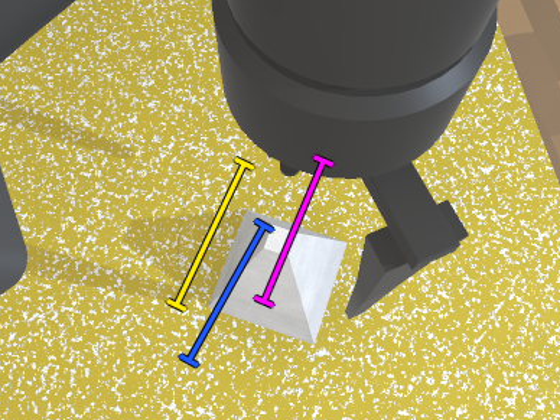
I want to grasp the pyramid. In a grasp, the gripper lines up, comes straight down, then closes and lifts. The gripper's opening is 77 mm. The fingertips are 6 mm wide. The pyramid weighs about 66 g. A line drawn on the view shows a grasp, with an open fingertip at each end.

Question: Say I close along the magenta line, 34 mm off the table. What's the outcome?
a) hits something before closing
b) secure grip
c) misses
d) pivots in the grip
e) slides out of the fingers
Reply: b
